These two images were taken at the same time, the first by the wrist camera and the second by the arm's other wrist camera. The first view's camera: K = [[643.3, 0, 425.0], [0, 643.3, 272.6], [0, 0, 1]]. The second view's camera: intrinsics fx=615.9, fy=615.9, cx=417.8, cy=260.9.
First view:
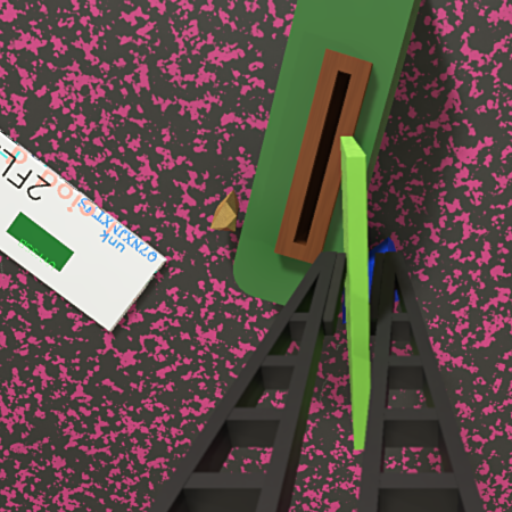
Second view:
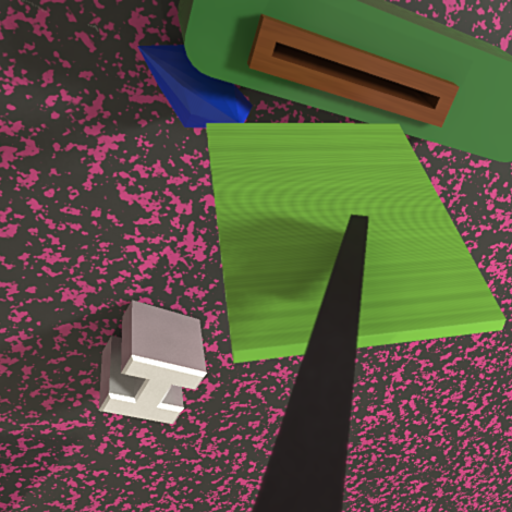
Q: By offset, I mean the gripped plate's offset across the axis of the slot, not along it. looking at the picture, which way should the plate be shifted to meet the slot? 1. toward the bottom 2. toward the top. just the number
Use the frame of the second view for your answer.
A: 2
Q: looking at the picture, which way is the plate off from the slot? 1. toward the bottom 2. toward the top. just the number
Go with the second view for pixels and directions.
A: 1
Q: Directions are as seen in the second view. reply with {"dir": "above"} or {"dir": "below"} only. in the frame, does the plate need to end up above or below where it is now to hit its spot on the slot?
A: {"dir": "above"}
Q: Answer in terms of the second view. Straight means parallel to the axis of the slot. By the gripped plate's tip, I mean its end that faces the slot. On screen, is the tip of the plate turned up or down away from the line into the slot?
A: up
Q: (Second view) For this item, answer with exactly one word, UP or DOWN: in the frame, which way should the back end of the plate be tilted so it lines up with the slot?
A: UP
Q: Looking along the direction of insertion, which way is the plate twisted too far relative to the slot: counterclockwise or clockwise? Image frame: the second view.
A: counterclockwise
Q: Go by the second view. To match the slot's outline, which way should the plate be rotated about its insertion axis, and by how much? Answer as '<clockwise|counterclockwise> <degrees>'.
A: clockwise 16.7
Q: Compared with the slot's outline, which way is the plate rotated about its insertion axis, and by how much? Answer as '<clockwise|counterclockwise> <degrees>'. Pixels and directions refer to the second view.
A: counterclockwise 16.7
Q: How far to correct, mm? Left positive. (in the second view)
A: -24 mm
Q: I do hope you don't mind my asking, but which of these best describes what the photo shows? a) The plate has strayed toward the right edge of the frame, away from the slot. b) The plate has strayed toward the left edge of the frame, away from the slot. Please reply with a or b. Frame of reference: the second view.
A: b
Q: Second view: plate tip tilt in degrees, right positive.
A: 3.0
